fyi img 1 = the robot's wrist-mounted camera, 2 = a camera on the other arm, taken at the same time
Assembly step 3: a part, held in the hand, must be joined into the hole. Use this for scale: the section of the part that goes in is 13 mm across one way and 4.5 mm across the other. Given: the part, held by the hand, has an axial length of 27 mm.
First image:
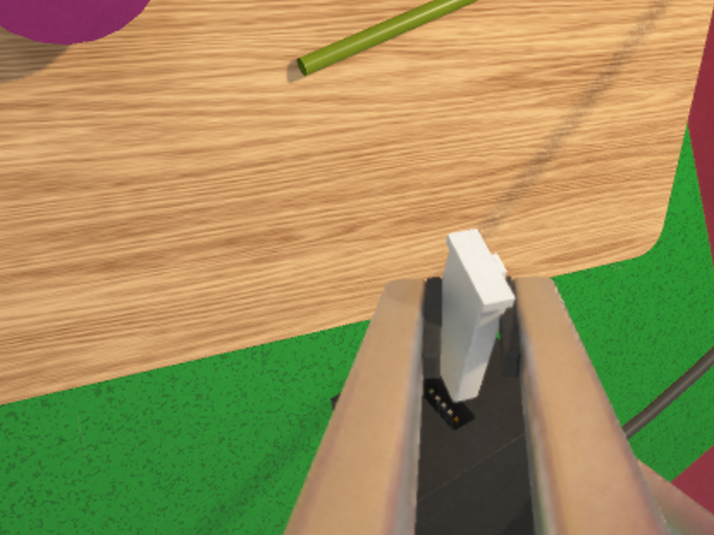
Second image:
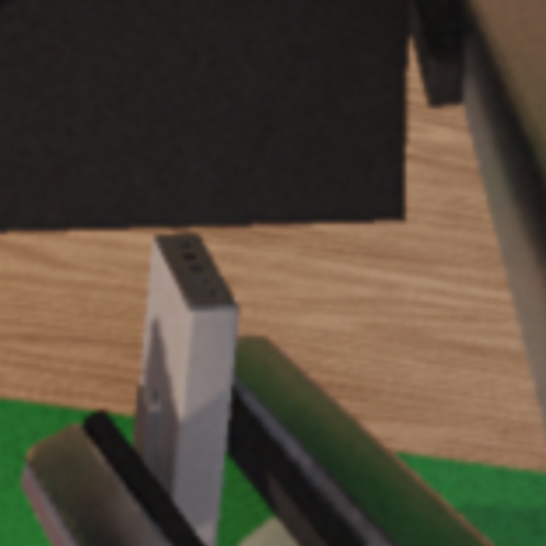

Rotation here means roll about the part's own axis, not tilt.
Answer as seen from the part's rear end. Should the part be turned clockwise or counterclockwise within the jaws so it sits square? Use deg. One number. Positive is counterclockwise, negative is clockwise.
-21.9

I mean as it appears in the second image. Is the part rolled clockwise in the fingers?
yes

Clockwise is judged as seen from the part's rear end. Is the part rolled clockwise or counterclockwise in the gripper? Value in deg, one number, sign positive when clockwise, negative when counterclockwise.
-21.9

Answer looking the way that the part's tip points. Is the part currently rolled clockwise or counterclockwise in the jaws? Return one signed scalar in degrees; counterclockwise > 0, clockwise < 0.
21.9
